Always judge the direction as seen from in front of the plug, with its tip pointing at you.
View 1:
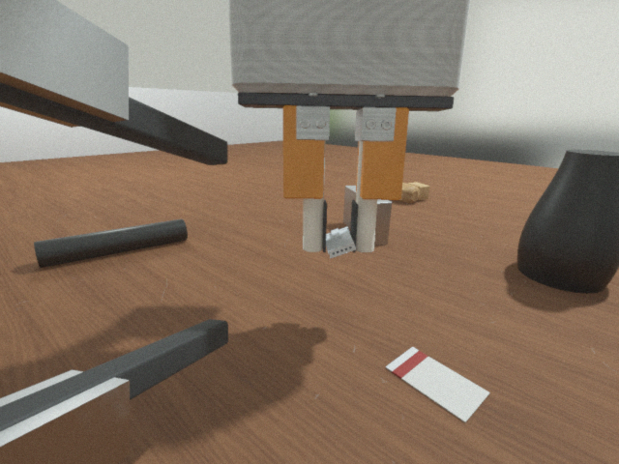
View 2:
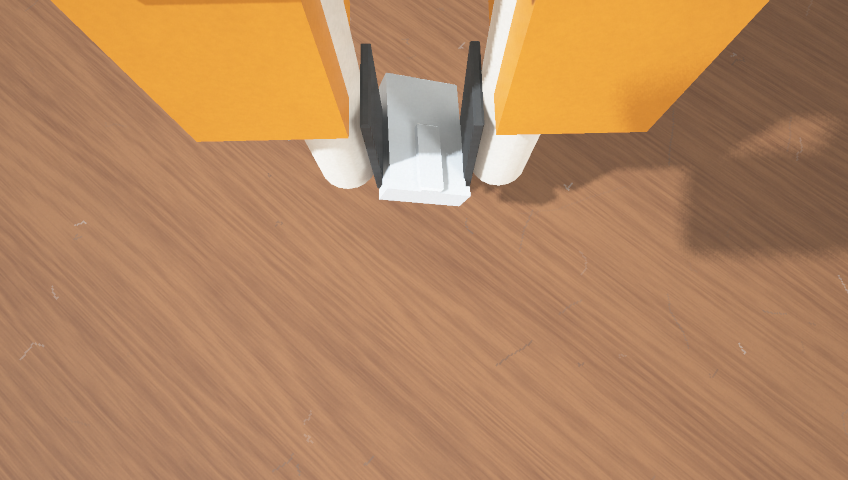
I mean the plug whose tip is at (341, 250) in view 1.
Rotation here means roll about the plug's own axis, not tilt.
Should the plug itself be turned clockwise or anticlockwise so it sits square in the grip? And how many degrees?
21 deg clockwise
